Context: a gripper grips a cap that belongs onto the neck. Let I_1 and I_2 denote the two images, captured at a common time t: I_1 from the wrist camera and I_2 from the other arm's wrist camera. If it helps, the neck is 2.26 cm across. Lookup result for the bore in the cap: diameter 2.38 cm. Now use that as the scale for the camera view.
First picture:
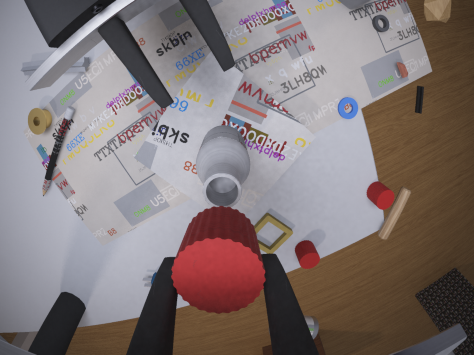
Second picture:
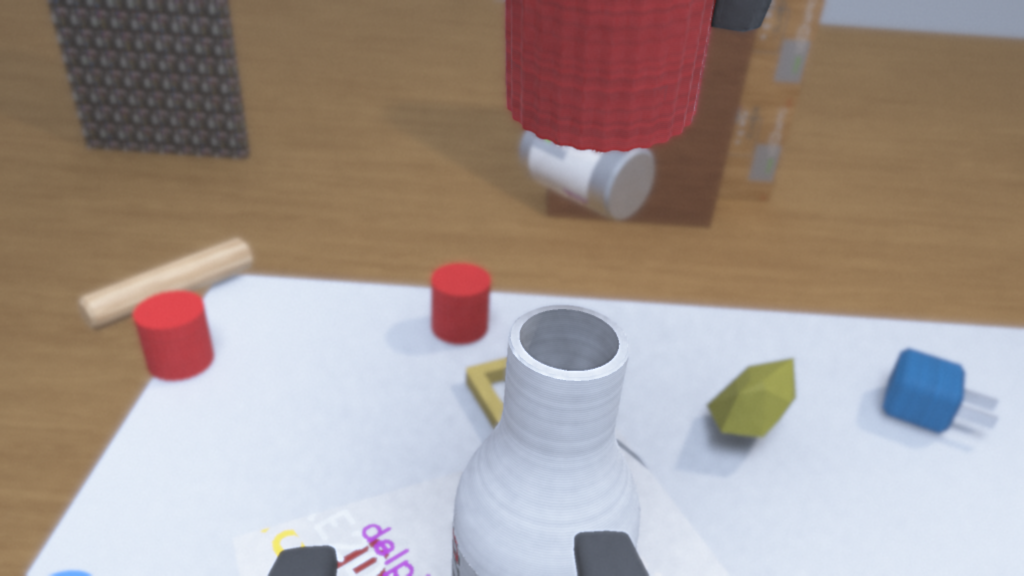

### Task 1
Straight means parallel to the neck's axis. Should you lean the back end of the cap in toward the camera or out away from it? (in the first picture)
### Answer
away

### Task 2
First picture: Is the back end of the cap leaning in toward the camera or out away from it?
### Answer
toward

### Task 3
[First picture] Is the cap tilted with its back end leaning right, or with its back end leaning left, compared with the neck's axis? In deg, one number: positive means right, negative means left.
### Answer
-1

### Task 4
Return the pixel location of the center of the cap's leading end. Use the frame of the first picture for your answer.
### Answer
[221, 239]

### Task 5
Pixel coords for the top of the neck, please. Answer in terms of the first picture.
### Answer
[222, 192]

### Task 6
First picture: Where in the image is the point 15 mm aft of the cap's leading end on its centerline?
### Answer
[219, 257]

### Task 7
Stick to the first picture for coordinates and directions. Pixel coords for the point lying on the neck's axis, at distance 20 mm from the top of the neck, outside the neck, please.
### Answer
[221, 208]

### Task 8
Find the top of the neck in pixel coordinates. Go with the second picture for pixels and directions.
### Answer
[569, 338]

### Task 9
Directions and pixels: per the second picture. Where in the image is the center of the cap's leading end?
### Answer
[600, 99]

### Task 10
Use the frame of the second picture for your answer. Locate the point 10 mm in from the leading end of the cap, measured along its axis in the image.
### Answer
[605, 36]

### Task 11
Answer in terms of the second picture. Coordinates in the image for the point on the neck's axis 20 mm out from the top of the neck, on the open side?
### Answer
[581, 245]

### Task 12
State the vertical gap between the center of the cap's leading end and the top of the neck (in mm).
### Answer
46

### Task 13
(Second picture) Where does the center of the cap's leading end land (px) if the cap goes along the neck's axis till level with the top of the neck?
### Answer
[569, 338]

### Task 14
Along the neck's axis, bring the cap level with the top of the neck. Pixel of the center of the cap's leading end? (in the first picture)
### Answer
[222, 192]
